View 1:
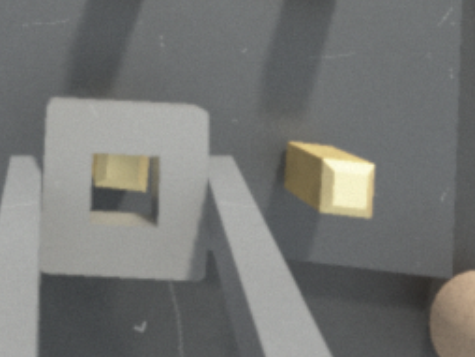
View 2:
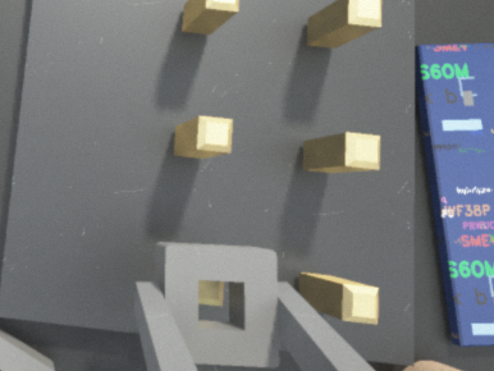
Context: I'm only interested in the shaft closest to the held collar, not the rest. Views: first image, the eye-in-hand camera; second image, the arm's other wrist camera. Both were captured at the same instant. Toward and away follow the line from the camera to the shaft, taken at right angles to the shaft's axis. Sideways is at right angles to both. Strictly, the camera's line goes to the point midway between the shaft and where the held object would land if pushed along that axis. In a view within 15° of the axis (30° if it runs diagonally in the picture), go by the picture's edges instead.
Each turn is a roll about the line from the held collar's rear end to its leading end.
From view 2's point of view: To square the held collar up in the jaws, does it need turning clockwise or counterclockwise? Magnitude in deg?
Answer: 3° counterclockwise

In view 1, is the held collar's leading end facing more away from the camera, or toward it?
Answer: Away
